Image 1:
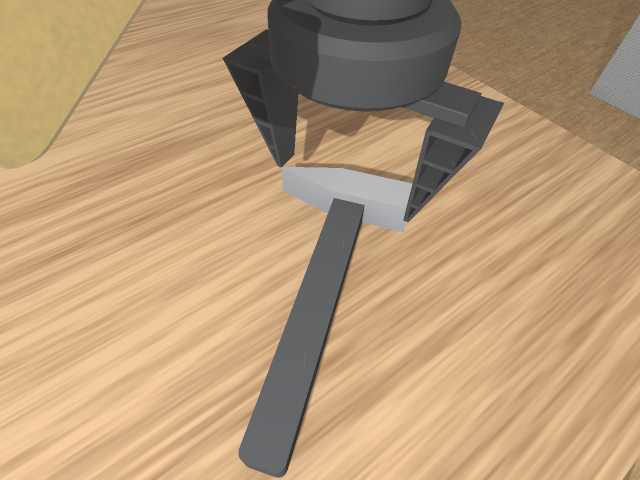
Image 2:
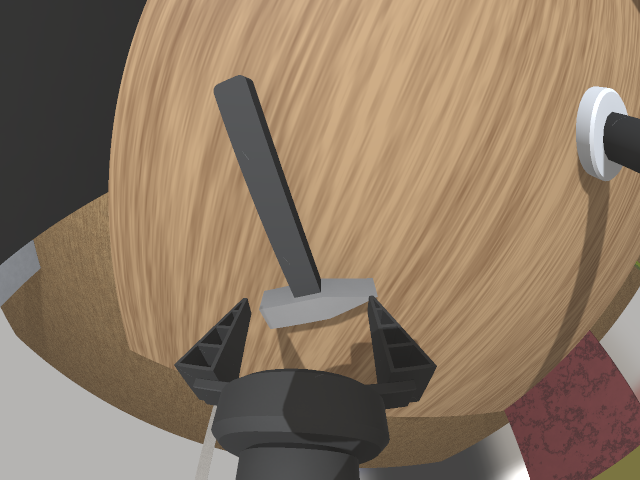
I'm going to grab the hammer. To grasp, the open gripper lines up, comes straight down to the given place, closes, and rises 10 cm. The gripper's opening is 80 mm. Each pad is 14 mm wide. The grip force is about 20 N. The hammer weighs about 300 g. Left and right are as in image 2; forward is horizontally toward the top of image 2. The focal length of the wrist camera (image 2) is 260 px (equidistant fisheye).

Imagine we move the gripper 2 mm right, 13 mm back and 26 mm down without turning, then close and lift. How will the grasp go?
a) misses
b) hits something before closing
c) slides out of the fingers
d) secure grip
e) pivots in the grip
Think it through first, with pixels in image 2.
Open fingertips: [261, 296] and [363, 294]
Their height above the table: 9 mm
Way in: a finger hits the hammer at [369, 297].
Answer: b

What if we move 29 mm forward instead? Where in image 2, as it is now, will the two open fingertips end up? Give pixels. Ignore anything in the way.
[242, 271] and [373, 268]

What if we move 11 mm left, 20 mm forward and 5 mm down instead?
[230, 277] and [353, 274]
